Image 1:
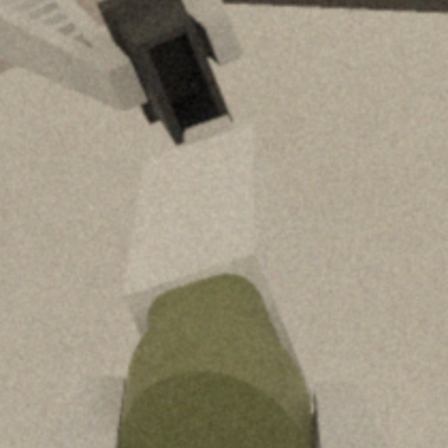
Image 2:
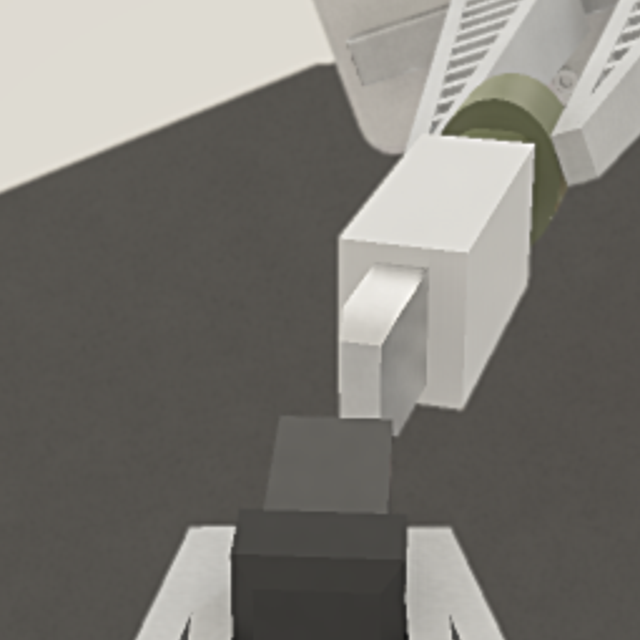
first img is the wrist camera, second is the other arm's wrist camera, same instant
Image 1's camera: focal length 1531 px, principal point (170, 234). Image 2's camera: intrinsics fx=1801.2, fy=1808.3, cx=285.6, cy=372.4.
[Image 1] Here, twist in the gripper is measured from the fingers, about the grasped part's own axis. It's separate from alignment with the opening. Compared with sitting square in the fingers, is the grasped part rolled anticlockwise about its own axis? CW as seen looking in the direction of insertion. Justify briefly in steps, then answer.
Across its tip, its midline runs from (210, 163) to (240, 152)
Square in the fingers, that would run from (209, 157) to (241, 158)
So it's rolled about 22° anticlockwise
Final answer: Yes
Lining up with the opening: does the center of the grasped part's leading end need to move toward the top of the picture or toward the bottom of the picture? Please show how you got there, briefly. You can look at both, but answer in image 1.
Tip at (225, 158), opening at (184, 83)
Gap along the axis ≈ 27.3 mm
Pushed straight in, it lands at (184, 101)
Its miss has a component of 17.7 px toward the bottom of the picture
Scale that way ≈ 6.71 px/mm
Offset = 17.7 / 6.71 = 2.6 mm
Final answer: Up
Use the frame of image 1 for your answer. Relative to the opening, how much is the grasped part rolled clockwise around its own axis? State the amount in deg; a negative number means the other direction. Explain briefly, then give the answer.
Across its tip, its midline runs from (210, 163) to (240, 152)
Matched to the opening, that would run from (210, 163) to (240, 152)
So it's rolled about 0°
Final answer: 0
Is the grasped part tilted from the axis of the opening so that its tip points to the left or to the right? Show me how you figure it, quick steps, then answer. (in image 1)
Tip at (225, 158)
50 mm back along its center line: (220, 349)
If it were straight, that would be at (336, 311)
The difference has a component of 111.5 px to the left
At about 9.89 px/mm, that's 111.5 / 9.89 = 11.3 mm
Its back end leans asin(11.3 / 50) = 13° that way, so its tip points to the right
Final answer: Right
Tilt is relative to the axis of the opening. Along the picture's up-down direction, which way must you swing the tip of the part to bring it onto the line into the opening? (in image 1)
Downward
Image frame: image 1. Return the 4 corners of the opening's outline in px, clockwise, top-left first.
(147, 49), (186, 31), (220, 117), (182, 134)
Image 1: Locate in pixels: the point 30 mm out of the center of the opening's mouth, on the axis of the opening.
(230, 144)
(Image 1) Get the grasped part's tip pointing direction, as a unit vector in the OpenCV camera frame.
[0.04, -0.42, 0.90]
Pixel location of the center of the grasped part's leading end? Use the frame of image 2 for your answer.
(360, 388)
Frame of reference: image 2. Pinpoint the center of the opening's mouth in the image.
(335, 506)
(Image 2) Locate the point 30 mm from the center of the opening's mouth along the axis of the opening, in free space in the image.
(351, 353)
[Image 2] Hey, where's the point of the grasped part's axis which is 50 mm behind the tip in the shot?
(474, 209)
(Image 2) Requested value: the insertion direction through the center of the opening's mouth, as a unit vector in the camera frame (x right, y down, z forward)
[-0.08, 0.43, -0.90]
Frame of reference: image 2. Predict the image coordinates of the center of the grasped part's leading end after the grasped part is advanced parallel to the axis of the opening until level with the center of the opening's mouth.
(346, 532)
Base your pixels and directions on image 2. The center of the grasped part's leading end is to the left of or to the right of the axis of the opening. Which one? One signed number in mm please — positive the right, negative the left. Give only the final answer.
+1.1
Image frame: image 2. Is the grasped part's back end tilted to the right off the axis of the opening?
Yes
